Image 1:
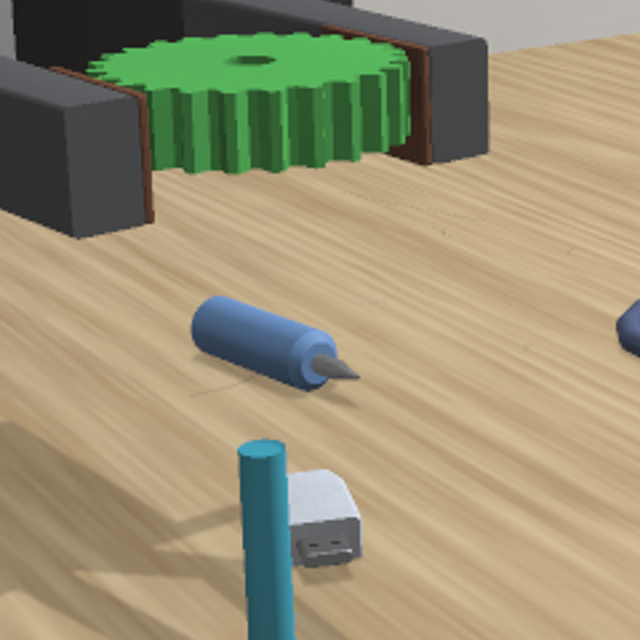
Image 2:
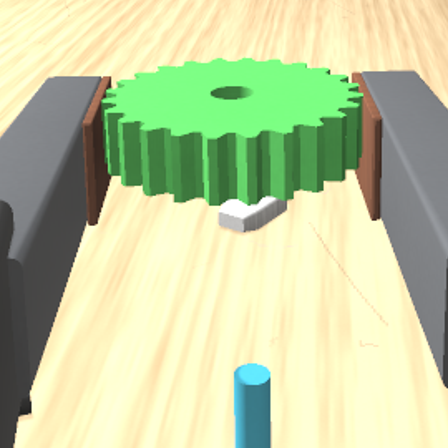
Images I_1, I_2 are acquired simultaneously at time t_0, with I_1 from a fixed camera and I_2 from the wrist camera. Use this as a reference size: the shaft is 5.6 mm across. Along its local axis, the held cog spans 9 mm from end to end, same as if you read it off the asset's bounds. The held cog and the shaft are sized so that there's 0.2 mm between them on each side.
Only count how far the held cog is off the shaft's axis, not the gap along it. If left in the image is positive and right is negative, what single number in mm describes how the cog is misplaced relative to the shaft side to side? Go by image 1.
-1 mm
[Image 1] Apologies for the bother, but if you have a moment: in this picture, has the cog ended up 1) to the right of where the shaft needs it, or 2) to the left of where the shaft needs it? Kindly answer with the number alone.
1
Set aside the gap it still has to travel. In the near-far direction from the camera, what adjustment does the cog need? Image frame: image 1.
Move it nearer the camera.
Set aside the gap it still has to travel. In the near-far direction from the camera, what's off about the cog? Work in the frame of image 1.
It's too far from the camera.
